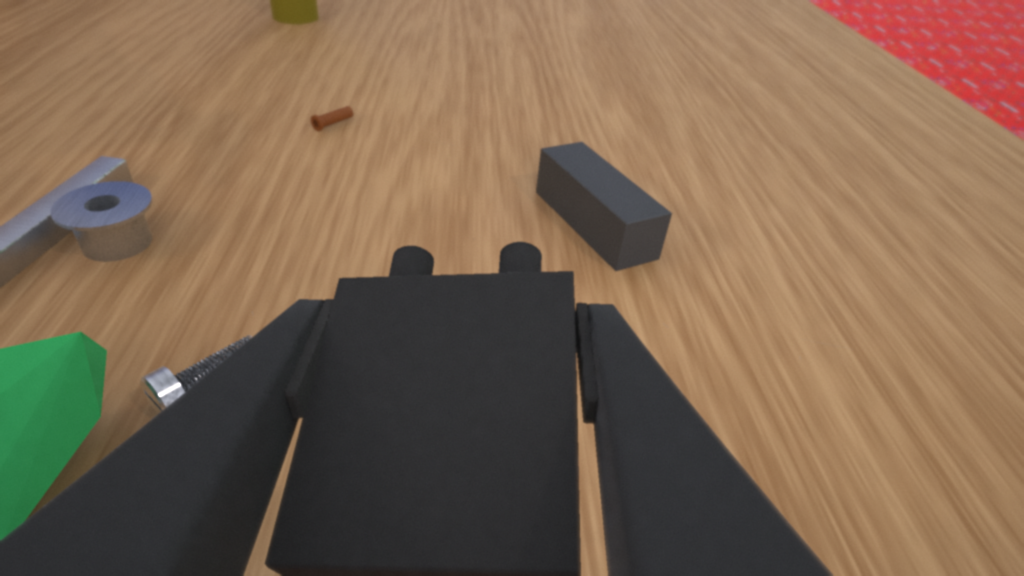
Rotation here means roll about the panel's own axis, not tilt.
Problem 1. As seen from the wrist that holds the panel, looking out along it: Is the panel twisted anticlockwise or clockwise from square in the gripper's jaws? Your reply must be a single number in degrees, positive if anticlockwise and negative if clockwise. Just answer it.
+5.7
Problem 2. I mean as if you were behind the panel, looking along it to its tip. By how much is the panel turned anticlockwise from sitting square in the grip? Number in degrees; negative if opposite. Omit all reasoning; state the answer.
+5.7
